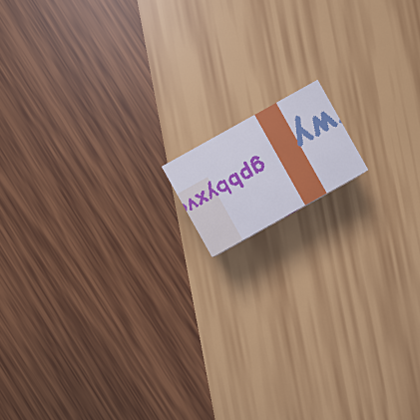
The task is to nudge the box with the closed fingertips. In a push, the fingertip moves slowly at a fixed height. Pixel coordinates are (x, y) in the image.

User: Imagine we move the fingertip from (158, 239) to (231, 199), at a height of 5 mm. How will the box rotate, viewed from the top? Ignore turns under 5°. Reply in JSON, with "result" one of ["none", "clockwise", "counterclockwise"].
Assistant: {"result": "none"}
